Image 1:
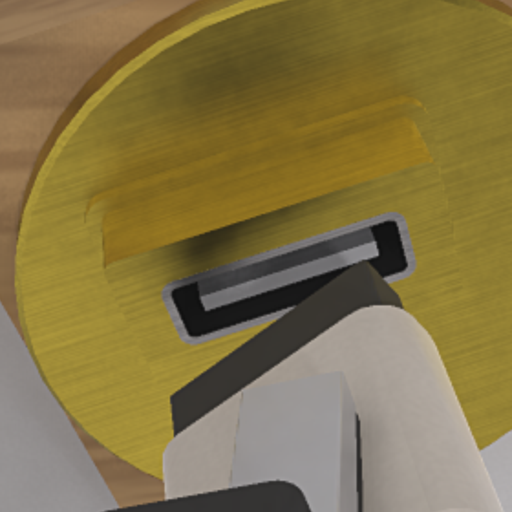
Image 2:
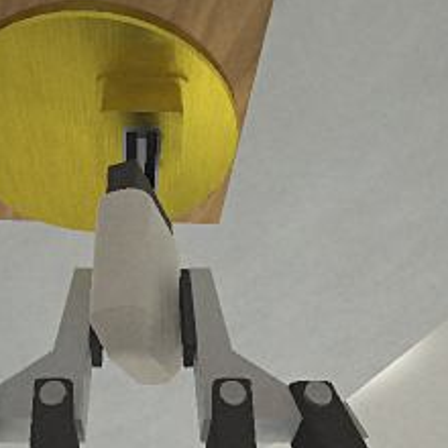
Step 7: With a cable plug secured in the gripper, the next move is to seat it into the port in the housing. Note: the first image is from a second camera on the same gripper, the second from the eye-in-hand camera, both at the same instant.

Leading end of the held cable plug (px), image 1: (283,347)
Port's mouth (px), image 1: (290,279)
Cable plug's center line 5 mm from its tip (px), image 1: (289,374)
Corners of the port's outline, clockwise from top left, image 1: (168,290), (395,217), (409,269), (190,339)
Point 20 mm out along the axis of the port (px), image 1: (318,381)
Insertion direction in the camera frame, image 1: [-0.19, -0.62, 0.76]
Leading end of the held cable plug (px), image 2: (142,198)
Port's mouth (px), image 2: (140,170)
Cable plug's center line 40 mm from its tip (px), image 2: (142,339)
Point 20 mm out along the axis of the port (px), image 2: (140,225)
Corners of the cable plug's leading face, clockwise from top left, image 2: (106,165), (136,157), (172,225), (147,231)
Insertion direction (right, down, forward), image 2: [0.01, -0.80, 0.60]
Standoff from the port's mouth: 13.0 mm
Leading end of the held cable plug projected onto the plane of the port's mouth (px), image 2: (142,163)
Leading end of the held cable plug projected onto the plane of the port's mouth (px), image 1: (267,284)

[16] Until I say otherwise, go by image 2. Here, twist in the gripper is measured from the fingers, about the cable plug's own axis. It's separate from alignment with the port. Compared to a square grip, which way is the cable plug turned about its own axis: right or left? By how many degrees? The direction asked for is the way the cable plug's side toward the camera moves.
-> Left, 21°

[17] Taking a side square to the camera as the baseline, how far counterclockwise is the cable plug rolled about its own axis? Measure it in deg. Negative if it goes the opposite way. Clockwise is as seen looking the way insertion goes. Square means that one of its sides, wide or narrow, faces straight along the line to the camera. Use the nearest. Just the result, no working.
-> 21

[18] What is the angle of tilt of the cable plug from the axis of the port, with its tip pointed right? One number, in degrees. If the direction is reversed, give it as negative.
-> 0

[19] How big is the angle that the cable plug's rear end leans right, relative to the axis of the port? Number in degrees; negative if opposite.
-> 0

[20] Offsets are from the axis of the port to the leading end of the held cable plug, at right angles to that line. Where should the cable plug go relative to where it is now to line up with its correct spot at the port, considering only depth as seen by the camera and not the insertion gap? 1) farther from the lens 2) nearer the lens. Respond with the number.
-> 1

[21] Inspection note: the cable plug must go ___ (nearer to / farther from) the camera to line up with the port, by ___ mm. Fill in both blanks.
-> Farther from, 2.9 mm

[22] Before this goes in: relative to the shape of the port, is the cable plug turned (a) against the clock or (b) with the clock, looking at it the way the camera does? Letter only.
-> a

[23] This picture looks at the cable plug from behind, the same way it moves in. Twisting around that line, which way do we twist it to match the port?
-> Clockwise.

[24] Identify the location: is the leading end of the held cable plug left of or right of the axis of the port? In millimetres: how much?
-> Right, 0.5 mm
